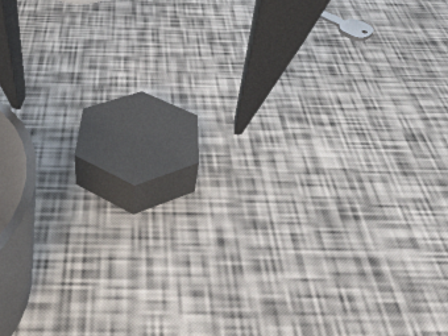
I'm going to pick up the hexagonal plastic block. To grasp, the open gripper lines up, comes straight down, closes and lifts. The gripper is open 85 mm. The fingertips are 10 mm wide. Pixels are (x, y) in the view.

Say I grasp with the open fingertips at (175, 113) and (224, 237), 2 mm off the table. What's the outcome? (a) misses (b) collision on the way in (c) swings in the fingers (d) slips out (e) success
d
